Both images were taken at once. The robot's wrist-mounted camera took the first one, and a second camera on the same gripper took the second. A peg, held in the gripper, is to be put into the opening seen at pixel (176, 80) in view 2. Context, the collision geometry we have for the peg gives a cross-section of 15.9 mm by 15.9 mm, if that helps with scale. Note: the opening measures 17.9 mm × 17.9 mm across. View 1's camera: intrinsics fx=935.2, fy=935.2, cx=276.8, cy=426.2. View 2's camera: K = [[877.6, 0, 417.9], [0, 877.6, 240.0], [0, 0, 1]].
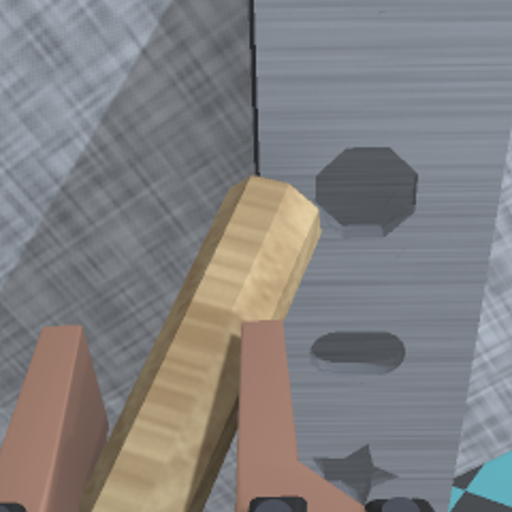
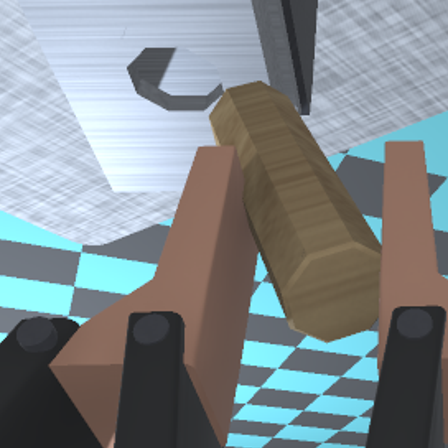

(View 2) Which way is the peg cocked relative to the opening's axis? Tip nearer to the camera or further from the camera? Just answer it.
Further
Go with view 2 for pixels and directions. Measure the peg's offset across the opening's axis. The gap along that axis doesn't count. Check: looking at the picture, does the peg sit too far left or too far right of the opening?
Too far right
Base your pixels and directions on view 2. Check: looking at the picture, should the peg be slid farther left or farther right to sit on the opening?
Farther left
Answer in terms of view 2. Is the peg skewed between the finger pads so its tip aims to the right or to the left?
Left
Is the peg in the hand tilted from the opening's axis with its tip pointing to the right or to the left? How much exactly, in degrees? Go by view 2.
13° left
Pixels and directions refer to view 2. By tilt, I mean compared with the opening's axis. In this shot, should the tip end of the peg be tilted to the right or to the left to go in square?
It should be tilted to the right.
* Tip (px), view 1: x=276, y=208
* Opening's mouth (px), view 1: x=365, y=194
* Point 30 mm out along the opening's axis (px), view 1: x=378, y=293
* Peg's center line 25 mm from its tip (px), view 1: x=221, y=330
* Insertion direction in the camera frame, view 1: [0.00, -0.69, 0.72]
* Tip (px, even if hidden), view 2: x=251, y=120
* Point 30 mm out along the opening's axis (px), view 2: x=150, y=200
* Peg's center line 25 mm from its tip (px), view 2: x=279, y=175
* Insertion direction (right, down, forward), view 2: [0.00, -0.83, 0.56]
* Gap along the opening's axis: 8.6 mm
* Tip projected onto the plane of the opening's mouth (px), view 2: x=256, y=88
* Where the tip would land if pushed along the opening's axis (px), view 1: x=277, y=182
